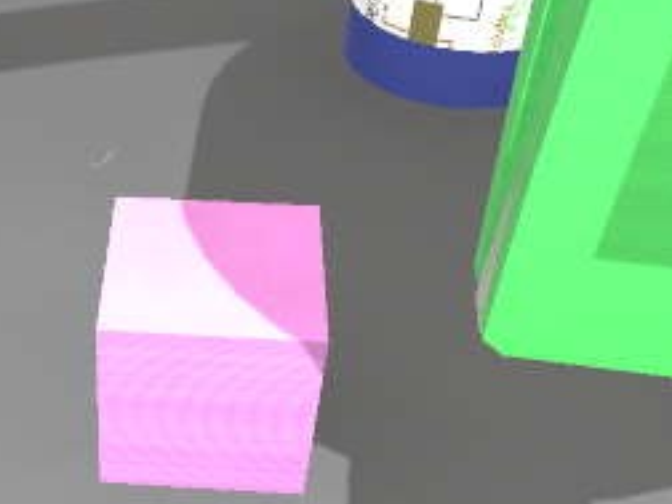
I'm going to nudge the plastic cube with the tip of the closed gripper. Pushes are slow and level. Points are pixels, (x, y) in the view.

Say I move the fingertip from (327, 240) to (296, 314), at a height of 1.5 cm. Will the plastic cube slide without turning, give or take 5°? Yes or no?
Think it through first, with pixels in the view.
In the view, it goes mostly down.
The center of mass is at (208, 344). Projected to the push's height, it's at (208, 352).
The push's line passes right of the center of mass.
Pushing down, right of the center of mass, turns it clockwise.
Answer: No
